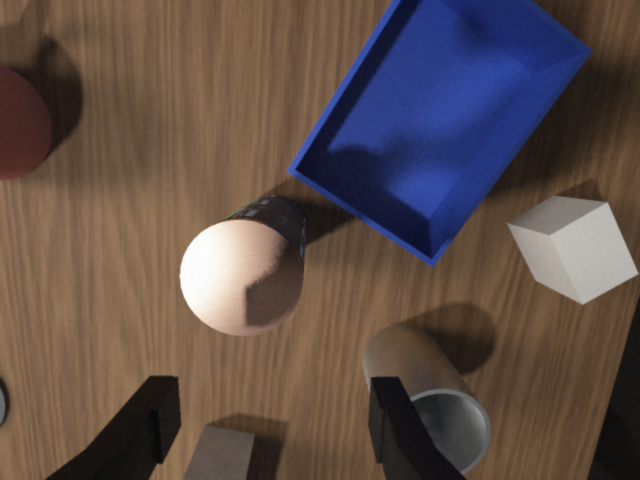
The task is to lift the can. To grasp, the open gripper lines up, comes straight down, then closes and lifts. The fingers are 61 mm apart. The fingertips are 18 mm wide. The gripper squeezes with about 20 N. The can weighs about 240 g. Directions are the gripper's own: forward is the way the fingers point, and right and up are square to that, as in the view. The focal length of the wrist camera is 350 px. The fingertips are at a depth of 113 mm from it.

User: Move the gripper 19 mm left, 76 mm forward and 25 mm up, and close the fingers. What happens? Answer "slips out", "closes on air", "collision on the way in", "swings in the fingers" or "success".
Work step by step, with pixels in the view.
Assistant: Open fingertips: (193, 261) and (311, 262)
Their height above the table: 104 mm
Way in: clear.
The fingers overlap it by 30 mm from their tips.
Width at the pads: 52 mm
Once gripped, the pads press on it head-on.
Weight: about 240 g
Center of mass: (262, 245), 1 mm horizontally from the middle of where it's gripped
The pads can hold that.
Answer: success

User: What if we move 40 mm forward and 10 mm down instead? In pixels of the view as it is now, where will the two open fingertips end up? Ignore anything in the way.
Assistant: (215, 360) and (354, 361)

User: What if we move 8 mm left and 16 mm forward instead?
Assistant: (173, 372) and (340, 373)
